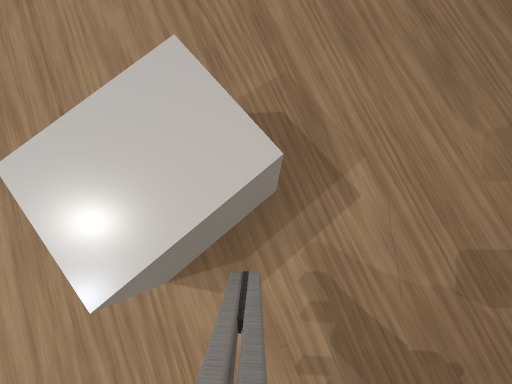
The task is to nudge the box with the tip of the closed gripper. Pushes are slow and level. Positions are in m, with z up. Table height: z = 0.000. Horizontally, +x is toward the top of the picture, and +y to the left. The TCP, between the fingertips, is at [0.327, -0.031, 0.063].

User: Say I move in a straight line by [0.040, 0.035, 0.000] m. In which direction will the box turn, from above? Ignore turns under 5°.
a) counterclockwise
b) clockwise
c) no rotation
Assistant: c
